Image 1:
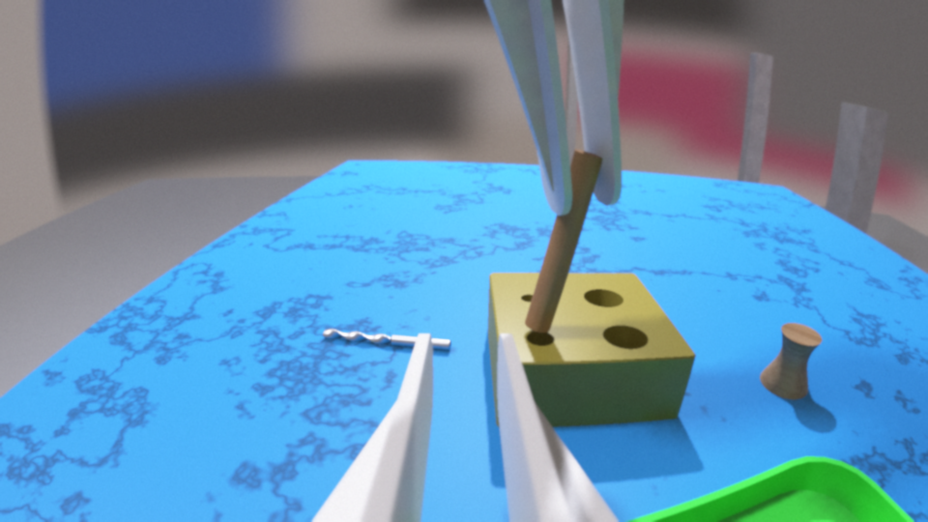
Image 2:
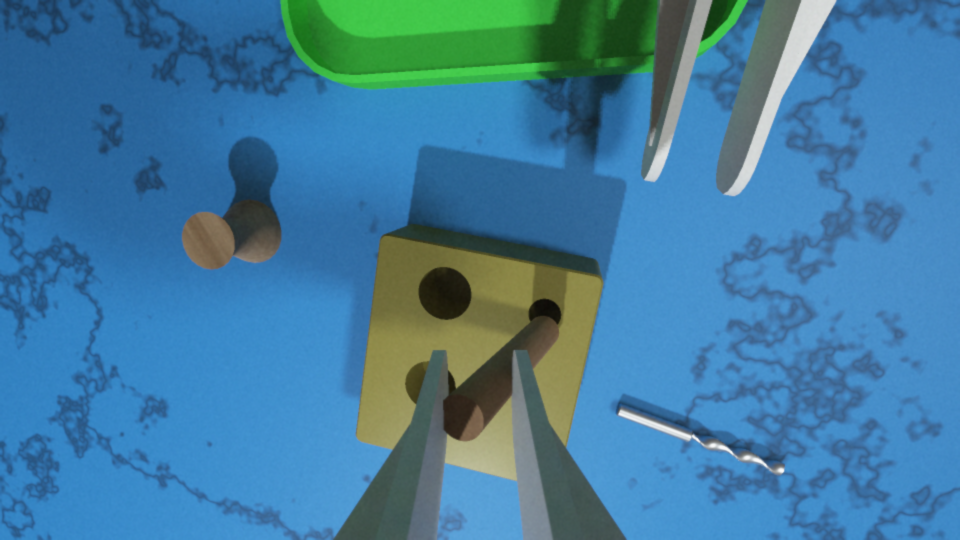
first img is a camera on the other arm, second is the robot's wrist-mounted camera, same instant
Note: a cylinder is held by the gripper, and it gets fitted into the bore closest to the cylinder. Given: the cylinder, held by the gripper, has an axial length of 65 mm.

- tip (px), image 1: (537, 325)
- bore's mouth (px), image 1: (540, 338)
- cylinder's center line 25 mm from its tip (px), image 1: (556, 263)
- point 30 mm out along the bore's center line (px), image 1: (547, 261)
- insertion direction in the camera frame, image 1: [-0.01, 0.93, 0.38]
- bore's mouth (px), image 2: (544, 314)
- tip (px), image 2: (543, 331)
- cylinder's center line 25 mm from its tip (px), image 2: (519, 356)
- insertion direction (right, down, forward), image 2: [0.17, -0.20, 0.97]
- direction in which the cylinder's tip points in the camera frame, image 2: [0.37, -0.16, 0.92]
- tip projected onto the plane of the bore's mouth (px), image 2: (544, 328)
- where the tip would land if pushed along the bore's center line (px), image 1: (536, 332)
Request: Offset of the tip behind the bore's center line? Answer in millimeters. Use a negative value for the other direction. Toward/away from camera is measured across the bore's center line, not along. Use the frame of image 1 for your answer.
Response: 4.3
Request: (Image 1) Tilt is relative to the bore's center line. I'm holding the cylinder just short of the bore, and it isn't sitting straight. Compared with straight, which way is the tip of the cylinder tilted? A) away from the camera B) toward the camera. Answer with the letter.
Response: B
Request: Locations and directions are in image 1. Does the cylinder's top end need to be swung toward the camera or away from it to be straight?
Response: The top end needs to be swung toward the camera.
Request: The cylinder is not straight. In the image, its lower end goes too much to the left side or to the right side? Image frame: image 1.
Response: left
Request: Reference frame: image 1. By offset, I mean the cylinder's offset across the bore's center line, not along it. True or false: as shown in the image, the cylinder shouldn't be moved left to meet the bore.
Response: True
